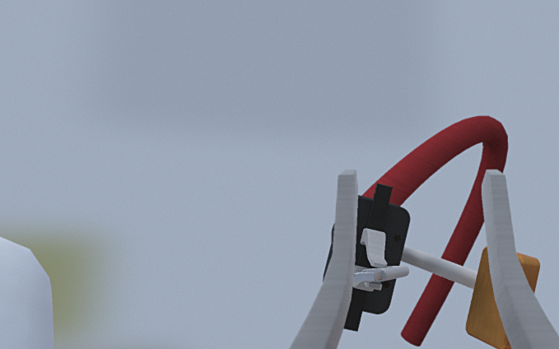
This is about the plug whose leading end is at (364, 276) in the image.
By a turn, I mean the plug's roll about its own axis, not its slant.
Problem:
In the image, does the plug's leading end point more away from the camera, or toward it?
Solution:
Toward
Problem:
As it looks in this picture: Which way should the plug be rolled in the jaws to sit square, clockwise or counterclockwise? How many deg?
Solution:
Clockwise, 19 deg
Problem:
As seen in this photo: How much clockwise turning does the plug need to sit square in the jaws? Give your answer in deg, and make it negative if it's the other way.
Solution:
19
